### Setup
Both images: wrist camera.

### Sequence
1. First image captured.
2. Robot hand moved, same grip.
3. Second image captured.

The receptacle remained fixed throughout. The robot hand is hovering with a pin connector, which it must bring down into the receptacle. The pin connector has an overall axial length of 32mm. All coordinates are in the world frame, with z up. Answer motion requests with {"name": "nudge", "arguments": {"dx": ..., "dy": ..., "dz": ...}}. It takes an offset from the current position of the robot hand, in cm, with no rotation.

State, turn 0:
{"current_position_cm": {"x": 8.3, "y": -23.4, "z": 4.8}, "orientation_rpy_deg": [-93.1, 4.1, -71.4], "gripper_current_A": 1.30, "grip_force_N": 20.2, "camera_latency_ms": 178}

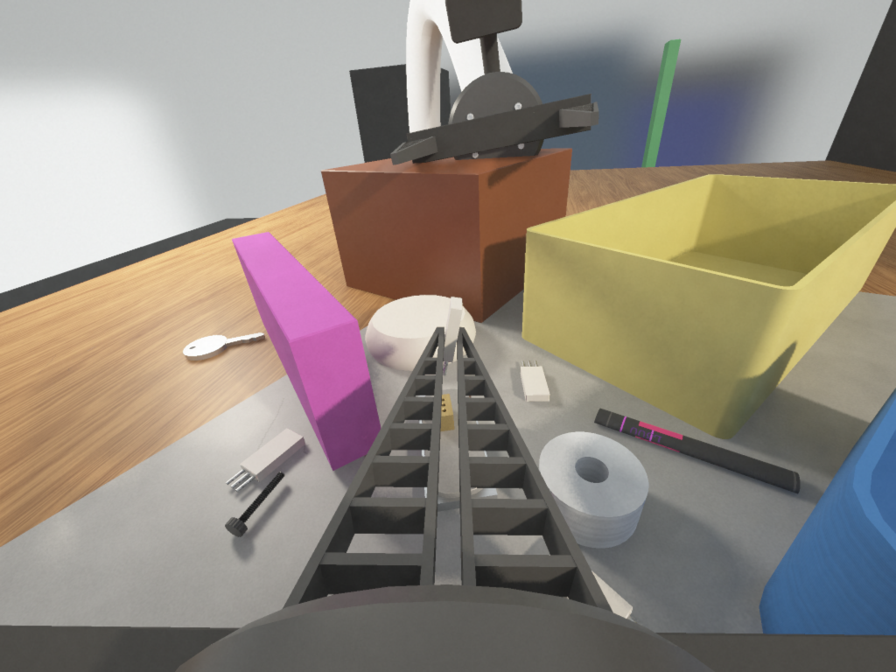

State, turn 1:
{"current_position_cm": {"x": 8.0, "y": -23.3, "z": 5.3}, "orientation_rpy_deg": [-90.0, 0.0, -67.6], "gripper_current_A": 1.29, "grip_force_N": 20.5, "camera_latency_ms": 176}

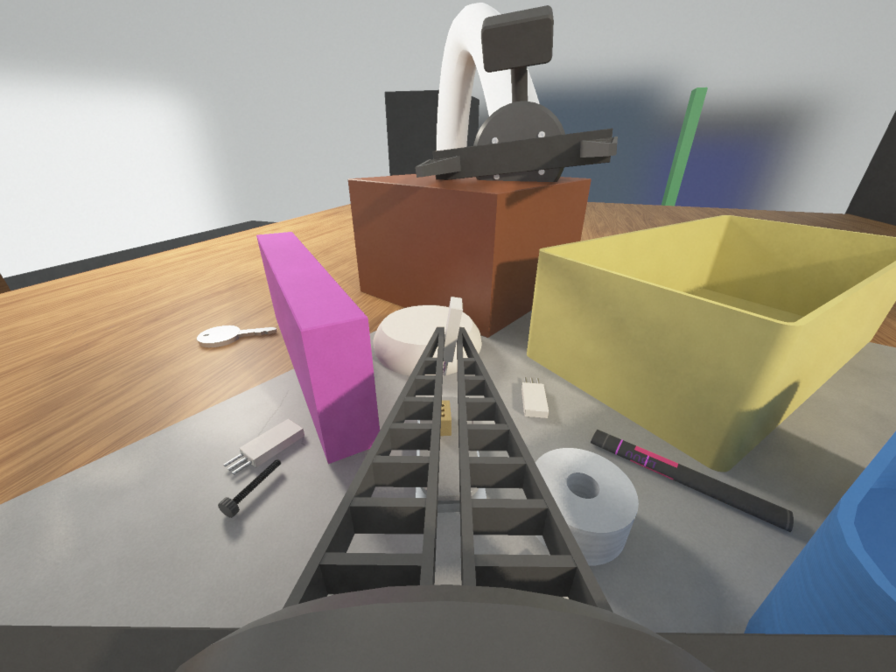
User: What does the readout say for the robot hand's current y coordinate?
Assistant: -23.3
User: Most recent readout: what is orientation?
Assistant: [-90.0, 0.0, -67.6]
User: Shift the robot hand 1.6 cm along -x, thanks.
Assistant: {"name": "nudge", "arguments": {"dx": -1.6, "dy": 0.0, "dz": 0.0}}
